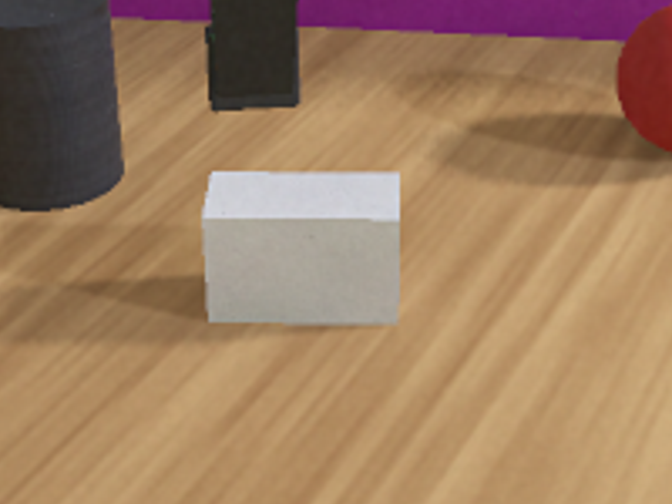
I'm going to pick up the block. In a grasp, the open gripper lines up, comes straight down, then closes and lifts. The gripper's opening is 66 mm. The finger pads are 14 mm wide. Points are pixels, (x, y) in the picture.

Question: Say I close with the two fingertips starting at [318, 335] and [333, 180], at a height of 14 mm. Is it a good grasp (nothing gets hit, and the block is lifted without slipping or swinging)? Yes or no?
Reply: Yes
